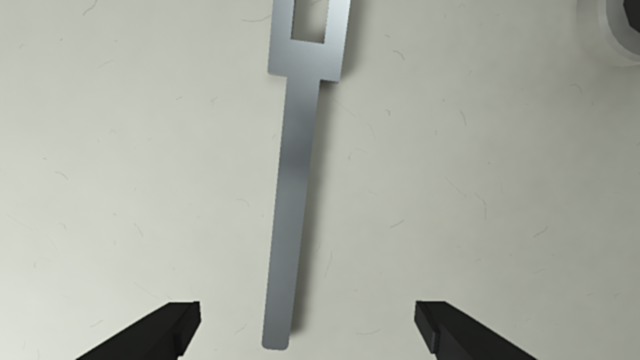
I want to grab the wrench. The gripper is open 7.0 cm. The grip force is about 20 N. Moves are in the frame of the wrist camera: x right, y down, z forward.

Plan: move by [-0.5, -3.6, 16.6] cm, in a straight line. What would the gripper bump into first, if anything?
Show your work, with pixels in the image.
Path of the gripper's tip: [309, 310] to [310, 187]
Height above the table: 15.2 cm to -1.8 cm
After 15.3 cm, a finger hits the table at [265, 188].
Answer: The table
